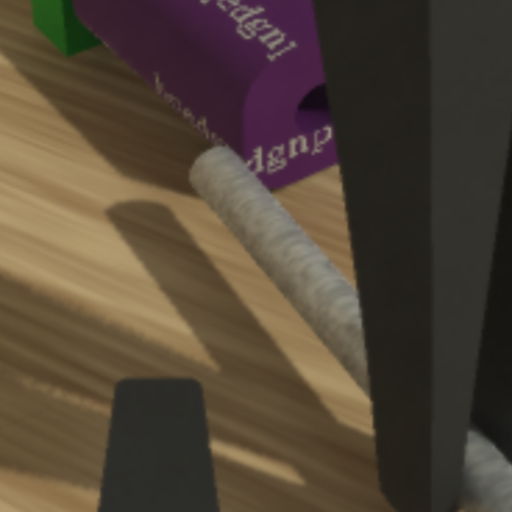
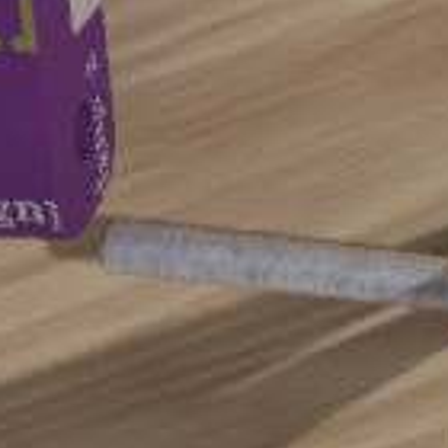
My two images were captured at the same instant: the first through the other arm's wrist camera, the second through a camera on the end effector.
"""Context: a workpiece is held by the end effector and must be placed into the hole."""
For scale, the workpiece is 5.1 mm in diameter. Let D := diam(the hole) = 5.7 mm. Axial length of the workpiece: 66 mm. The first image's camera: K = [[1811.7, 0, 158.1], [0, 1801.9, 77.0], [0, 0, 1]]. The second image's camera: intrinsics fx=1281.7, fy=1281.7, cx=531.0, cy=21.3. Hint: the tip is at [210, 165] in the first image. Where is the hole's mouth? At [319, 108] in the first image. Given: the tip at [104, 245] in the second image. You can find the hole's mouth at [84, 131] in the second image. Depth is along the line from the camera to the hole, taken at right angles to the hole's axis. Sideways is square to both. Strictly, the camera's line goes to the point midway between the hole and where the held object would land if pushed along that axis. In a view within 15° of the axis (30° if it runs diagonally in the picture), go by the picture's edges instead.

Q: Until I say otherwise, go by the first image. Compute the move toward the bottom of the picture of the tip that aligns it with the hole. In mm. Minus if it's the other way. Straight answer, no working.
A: -11.1

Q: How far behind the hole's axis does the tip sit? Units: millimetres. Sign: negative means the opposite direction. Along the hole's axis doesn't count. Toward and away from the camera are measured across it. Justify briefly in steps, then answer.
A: The first image: tip at [210, 165], hole at [319, 108]
The second image: tip at [104, 245], hole at [84, 131]
Let g be the gap along the axis, d the offset away from the first image's camera, and s the offset downward in the first image
s ≈ 11.1 mm
In the first image it looks -4.3 mm out along the axis: 0.77 g + 0.64 d - 0.03 s = -4.3
In the second image it looks 10.9 mm across the axis (down is positive): -0.9 d + 0.44 s = 10.9
Solving: g = 0.4 mm, d = -6.7 mm
Answer: -6.7

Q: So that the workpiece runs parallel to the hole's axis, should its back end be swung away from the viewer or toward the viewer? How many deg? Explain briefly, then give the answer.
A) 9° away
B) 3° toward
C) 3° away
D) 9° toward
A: If it were straight, the workpiece would be seen about 49° from end-on
It's seen about 46° from end-on
Its back end leans 49 - 46 = 3° toward the viewer, so its tip points away from the viewer
Answer: C

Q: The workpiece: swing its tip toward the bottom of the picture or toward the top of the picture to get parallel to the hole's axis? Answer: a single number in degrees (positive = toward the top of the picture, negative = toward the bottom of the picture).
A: -4

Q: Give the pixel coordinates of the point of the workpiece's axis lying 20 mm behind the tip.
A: [317, 290]

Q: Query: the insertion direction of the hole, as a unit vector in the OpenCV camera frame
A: [-0.52, -0.48, 0.70]

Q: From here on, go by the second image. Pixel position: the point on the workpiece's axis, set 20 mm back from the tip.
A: [310, 268]

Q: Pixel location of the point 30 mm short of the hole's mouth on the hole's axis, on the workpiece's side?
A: [409, 142]

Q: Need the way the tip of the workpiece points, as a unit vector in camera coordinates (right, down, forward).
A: [-0.99, -0.12, -0.04]

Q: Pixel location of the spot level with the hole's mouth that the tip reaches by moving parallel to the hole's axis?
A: [101, 245]

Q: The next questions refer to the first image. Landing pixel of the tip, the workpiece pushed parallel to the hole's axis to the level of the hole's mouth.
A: [208, 163]

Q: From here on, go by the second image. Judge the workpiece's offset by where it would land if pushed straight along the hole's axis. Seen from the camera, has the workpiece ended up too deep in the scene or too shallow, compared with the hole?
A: Too deep

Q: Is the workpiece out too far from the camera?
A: Yes

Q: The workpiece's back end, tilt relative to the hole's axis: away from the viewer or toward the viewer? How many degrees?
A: Away, 2°

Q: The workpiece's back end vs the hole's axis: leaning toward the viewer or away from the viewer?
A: Away
